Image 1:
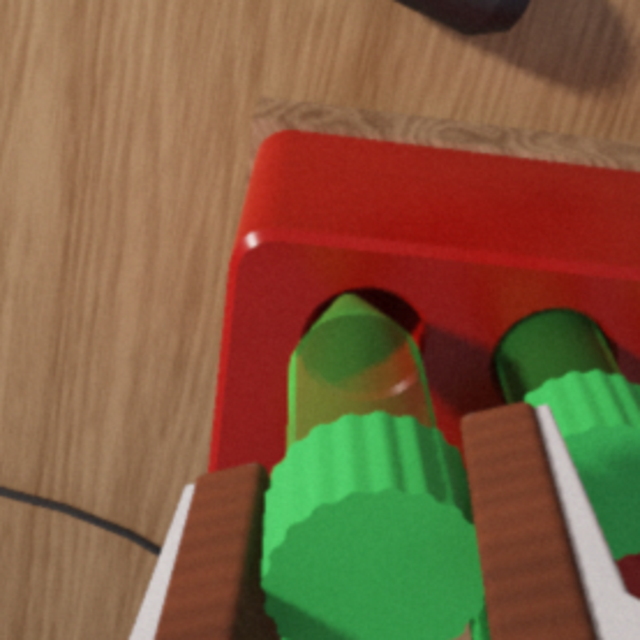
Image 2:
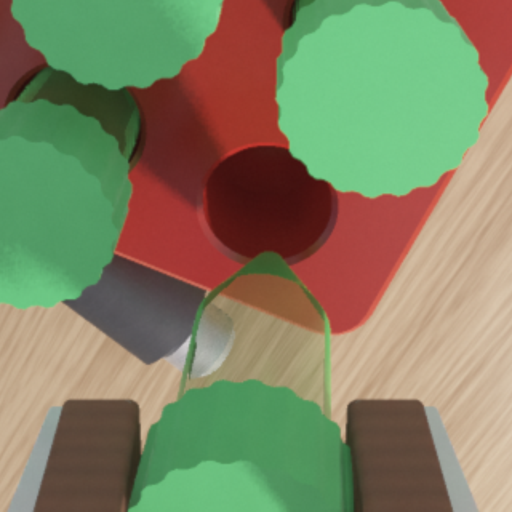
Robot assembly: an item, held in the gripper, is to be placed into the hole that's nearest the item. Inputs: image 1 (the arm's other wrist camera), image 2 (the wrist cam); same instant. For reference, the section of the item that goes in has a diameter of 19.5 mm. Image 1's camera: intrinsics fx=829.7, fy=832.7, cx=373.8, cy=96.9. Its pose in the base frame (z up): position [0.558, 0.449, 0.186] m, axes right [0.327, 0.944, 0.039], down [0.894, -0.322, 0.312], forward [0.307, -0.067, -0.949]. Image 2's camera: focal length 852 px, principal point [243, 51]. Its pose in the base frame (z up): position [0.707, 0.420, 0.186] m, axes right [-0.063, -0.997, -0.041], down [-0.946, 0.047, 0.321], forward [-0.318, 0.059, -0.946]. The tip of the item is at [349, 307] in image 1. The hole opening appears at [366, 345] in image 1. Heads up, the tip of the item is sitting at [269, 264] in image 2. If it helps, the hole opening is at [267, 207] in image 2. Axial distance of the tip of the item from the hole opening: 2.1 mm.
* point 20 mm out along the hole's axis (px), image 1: [370, 424]
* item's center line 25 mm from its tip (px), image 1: [359, 405]
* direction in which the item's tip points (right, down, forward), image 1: [-0.09, -0.30, 0.95]
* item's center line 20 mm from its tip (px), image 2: [260, 343]
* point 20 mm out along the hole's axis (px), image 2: [265, 278]
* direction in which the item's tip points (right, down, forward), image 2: [0.09, -0.32, 0.94]
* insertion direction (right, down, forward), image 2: [0.04, -0.32, 0.95]
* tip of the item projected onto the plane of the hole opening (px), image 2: [269, 257]
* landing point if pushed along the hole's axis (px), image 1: [348, 300]

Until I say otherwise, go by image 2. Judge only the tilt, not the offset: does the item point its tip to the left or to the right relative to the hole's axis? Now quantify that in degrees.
right, 3 deg

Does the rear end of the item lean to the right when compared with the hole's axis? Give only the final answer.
no

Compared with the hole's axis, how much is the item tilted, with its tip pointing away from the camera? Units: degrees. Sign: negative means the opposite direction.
0

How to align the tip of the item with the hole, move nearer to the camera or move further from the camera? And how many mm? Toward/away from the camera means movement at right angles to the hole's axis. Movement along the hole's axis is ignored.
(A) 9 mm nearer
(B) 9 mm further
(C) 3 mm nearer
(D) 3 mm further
A
